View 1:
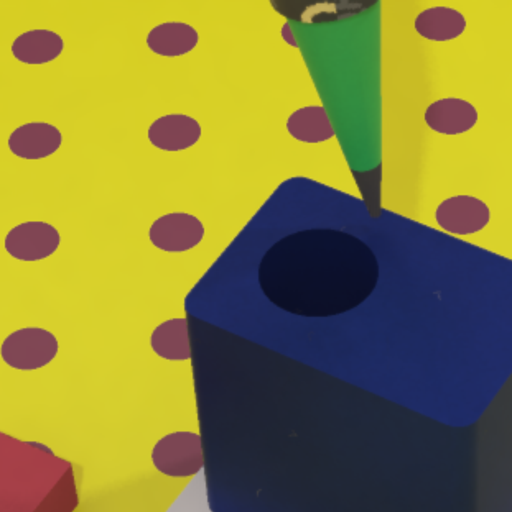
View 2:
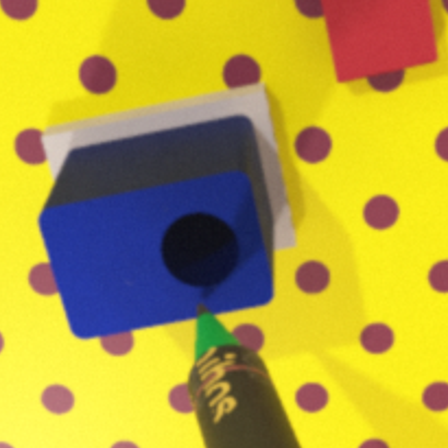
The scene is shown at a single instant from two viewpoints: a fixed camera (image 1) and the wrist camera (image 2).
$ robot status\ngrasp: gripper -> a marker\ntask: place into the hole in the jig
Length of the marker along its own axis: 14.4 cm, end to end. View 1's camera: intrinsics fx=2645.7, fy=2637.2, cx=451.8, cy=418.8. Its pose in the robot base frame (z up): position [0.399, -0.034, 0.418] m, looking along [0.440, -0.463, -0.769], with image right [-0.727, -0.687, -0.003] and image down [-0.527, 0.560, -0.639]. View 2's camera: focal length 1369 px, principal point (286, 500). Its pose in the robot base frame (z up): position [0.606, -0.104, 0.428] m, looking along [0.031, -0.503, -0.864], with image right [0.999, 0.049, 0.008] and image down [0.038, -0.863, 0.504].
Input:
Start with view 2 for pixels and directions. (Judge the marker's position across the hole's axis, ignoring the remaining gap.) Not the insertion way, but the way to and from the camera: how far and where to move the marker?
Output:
12.4 mm closer to the camera
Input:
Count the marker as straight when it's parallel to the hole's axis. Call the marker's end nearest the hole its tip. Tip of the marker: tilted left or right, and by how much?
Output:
Left by 11°
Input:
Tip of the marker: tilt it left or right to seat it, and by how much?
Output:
Right by 11°
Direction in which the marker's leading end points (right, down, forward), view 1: [0.14, 0.72, 0.68]
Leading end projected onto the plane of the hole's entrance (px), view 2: (201, 302)
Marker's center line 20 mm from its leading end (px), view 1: (353, 105)
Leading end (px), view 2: (200, 306)
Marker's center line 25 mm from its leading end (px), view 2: (217, 351)
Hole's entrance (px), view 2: (200, 250)
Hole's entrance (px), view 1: (318, 272)
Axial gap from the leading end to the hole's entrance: 2.4 mm
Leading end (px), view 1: (375, 214)
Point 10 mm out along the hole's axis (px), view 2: (197, 266)
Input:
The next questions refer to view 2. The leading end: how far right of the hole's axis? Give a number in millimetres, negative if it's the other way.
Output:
1.8
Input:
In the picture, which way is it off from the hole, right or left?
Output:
right
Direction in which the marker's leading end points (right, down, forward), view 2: [-0.19, -0.50, 0.84]
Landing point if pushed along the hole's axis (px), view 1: (375, 225)
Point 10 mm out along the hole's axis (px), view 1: (315, 224)
